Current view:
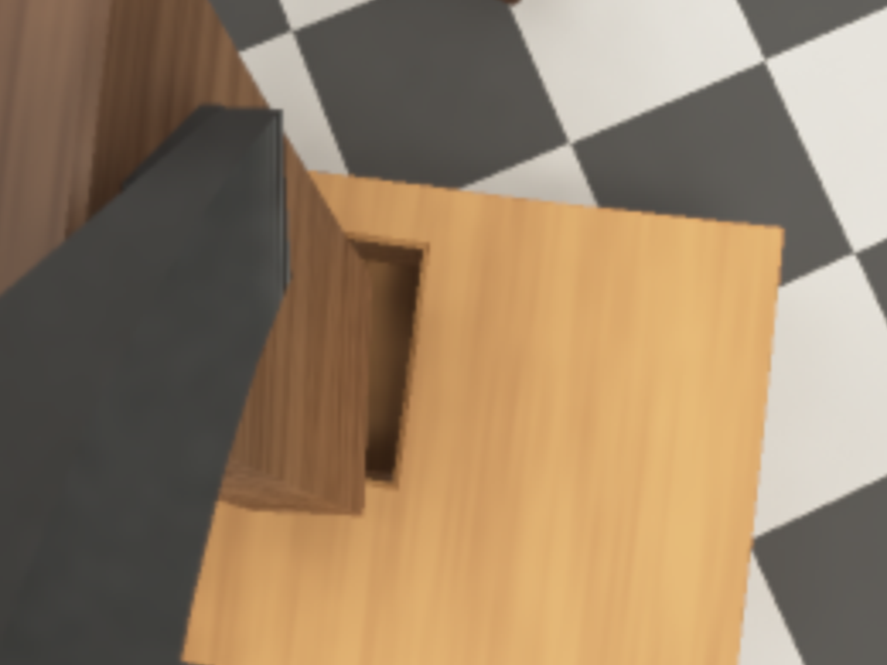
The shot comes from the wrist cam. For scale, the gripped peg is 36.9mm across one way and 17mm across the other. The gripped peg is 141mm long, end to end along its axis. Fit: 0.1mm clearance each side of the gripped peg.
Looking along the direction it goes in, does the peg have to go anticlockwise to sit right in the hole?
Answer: No

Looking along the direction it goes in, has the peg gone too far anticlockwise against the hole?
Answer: Yes

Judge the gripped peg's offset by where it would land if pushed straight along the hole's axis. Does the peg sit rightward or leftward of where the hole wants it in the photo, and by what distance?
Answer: Leftward, 6 mm

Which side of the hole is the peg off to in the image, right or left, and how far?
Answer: Left, 6 mm

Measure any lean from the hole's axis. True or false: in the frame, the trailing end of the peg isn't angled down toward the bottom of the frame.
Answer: True

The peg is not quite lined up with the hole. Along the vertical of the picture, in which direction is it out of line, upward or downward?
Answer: Downward

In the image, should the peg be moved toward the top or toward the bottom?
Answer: Top

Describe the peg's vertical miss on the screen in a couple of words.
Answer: Too far down

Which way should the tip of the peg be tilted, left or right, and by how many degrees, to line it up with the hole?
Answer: Left, 2 degrees

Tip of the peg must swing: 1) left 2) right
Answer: 1

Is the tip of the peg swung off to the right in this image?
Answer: Yes.
